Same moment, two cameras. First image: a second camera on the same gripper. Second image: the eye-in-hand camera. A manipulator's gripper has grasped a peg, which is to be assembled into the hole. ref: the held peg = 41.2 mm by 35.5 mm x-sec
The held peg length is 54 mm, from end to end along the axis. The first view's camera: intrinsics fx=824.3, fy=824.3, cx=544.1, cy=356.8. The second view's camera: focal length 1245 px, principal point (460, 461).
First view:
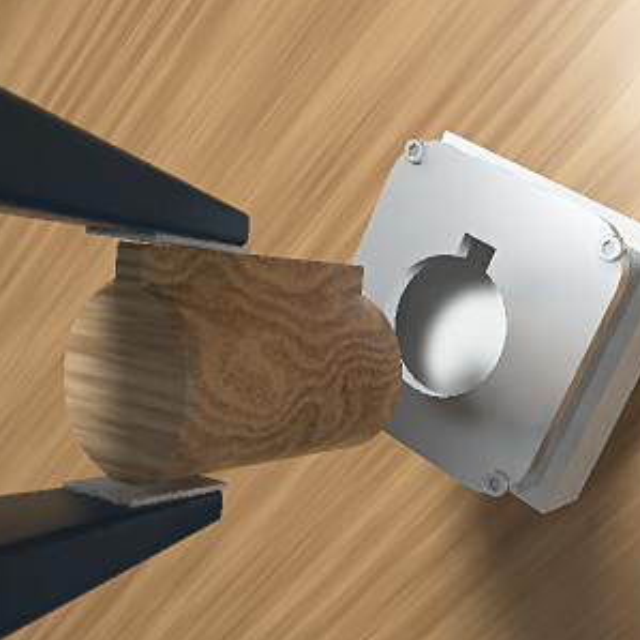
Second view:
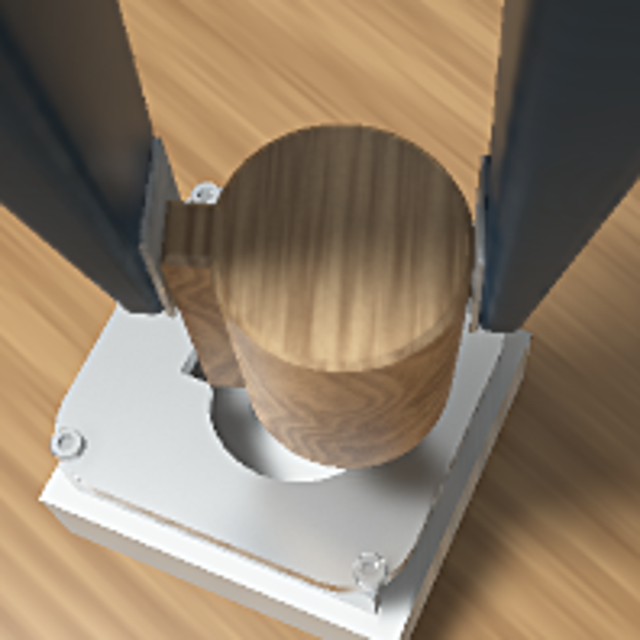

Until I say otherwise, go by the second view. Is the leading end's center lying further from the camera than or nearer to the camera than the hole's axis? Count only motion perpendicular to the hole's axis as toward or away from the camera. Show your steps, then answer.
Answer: The second view: leading end at (349, 370), hole at (300, 395)
The first view: leading end at (343, 368), hole at (442, 325)
Let g be the gap along the axis, d the offset away from the second view's camera, and s the offset to the right in the second view
s ≈ 9.6 mm
In the second view it looks 2.3 mm out along the axis: 0.39 g + 0.92 d - 0.05 s = 2.3
In the first view it looks 21.6 mm out along the axis: 0.51 g - 0.85 d - 0.14 s = 21.6
Solving: g = 29.3 mm, d = -9.4 mm
Answer: nearer
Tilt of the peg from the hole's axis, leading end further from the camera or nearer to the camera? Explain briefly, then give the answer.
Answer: Leading end at (349, 370)
50 mm back along its center line: (343, 252)
If it were straight, that would be at (332, 221)
The difference has a component of 30.6 px nearer to the camera
At about 6.58 px/mm, that's 30.6 / 6.58 = 4.7 mm
Its tail end leans asin(4.7 / 50) = 5° that way, so its leading end points further from the camera
Answer: further
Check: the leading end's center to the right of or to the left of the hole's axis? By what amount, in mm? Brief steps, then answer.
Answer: Leading end at (349, 370), hole at (300, 395)
Gap along the axis ≈ 29.2 mm
Pushed straight in, it lands at (356, 431)
Its miss has a component of 49.5 px to the right
Scale that way ≈ 5.14 px/mm
Offset = 49.5 / 5.14 = 9.6 mm
Answer: right, 9.6 mm
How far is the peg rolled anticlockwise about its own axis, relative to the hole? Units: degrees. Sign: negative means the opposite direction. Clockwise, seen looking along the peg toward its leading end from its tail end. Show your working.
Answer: Across its leading end, its midline runs from (236, 363) to (461, 377)
Matched to the hole, that would run from (247, 327) to (452, 414)
So it's rolled about 20° anticlockwise
Answer: 20
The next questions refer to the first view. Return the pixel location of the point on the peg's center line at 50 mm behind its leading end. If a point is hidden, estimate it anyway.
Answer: (141, 380)
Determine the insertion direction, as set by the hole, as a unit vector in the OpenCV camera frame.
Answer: [0.40, 0.00, 0.92]
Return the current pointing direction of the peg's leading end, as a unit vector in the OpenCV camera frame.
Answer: [0.48, -0.03, 0.87]
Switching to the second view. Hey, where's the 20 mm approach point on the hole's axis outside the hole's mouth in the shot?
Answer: (291, 352)
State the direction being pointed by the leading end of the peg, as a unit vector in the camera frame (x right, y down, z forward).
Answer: [-0.07, 0.25, 0.97]
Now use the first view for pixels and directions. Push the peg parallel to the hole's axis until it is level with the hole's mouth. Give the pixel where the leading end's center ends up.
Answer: (414, 367)
